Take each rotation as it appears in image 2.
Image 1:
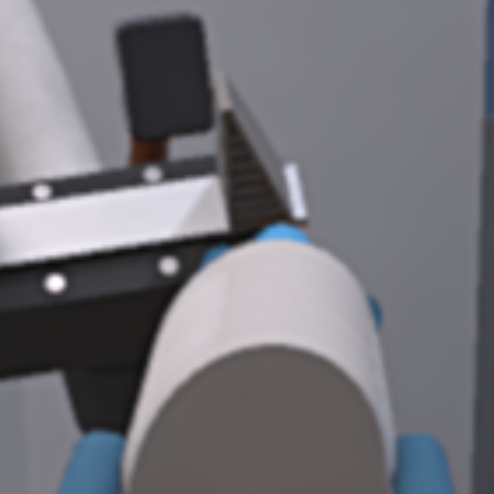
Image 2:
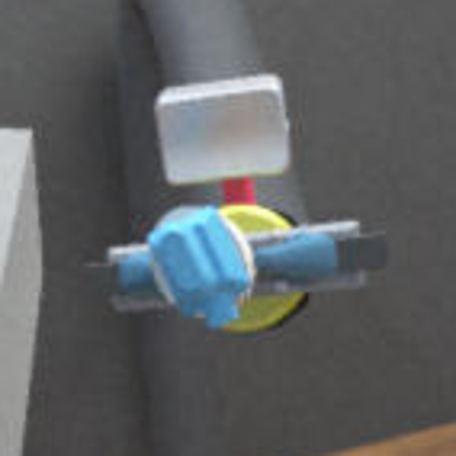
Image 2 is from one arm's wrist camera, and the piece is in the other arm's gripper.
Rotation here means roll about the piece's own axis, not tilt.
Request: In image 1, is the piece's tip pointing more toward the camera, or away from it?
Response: away
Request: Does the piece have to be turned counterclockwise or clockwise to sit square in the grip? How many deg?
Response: 19° clockwise
